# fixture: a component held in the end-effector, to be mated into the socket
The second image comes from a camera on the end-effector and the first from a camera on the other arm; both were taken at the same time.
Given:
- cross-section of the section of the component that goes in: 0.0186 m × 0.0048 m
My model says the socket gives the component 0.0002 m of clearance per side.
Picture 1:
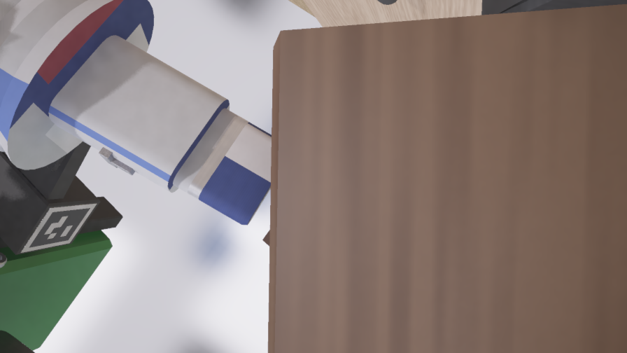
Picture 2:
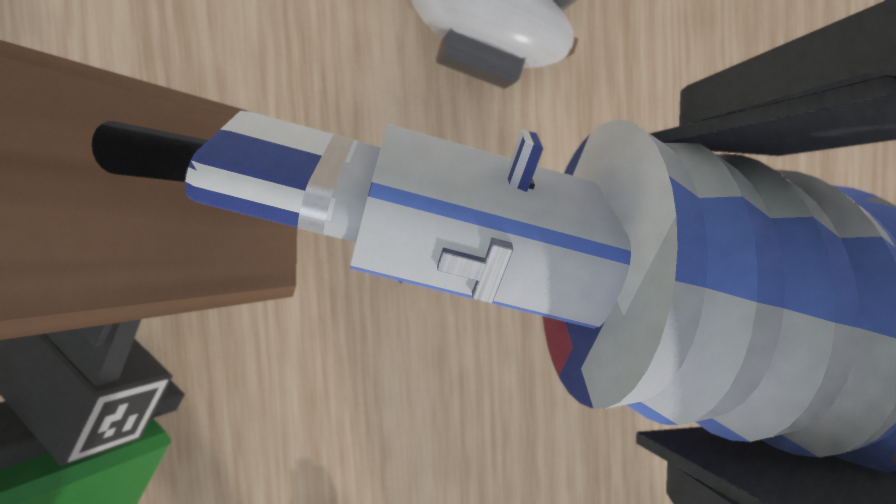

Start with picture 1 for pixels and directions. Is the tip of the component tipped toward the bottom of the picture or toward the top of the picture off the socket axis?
Down

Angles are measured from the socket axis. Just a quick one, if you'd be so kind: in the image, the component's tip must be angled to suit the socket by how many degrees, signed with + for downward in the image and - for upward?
-28.2°

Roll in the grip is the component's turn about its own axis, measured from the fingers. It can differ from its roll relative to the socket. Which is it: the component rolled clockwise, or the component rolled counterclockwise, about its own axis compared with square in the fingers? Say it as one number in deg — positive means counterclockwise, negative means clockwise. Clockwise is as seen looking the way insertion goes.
27.1

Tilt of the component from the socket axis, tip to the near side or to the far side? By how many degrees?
Far side, 16.4°

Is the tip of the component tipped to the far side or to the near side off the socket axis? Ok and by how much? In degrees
Far side, 16.4°

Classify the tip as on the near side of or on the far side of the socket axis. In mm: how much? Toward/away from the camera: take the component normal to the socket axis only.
Far side, 0.5 mm

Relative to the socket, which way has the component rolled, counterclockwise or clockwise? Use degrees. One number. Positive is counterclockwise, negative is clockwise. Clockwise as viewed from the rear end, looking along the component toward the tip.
23.7
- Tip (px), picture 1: [270, 186]
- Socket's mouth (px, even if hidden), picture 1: [300, 186]
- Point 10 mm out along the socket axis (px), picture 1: [252, 185]
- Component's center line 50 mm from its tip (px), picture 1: [53, 60]
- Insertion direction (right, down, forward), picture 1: [0.96, 0.02, -0.28]
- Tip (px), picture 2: [217, 150]
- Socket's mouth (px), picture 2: [172, 156]
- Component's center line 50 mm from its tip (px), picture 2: [662, 267]
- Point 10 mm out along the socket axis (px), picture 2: [247, 154]
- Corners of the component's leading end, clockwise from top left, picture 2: [188, 158], [244, 106], [239, 143], [183, 204]
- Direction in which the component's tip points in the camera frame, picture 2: [-0.96, -0.25, -0.13]
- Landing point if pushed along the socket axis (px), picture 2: [171, 152]
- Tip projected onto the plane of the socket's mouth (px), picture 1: [301, 187]
